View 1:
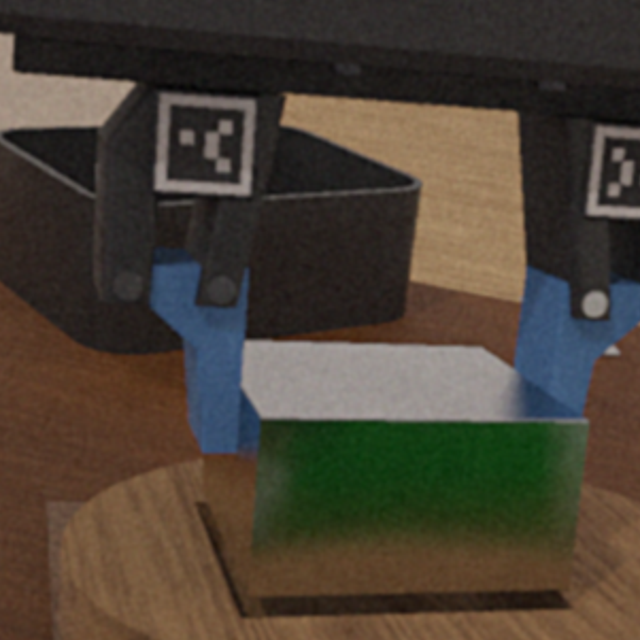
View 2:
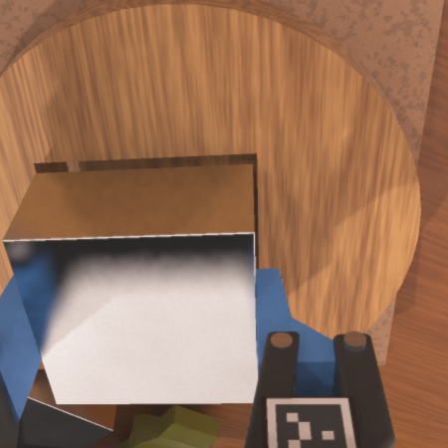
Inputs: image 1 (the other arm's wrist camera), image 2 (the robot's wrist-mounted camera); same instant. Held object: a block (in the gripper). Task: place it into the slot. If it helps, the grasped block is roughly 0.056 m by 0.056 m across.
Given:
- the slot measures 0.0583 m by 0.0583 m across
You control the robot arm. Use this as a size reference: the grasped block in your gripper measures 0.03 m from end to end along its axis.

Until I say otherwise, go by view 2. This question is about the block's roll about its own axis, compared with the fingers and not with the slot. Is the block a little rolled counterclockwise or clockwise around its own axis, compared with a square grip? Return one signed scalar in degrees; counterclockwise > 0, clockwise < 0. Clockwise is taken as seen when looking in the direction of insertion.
0
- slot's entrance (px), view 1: [370, 551]
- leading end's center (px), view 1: [372, 535]
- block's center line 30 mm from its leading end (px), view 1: [385, 378]
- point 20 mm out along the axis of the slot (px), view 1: [379, 448]
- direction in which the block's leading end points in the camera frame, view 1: [-0.09, 0.98, 0.20]
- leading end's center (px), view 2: [155, 256]
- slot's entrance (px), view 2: [156, 249]
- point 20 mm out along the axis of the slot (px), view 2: [148, 294]
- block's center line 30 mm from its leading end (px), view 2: [142, 329]
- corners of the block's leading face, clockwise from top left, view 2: [35, 172], [252, 163], [256, 326], [77, 329]
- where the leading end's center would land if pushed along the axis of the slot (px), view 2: [156, 249]
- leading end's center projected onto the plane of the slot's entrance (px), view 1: [370, 551]
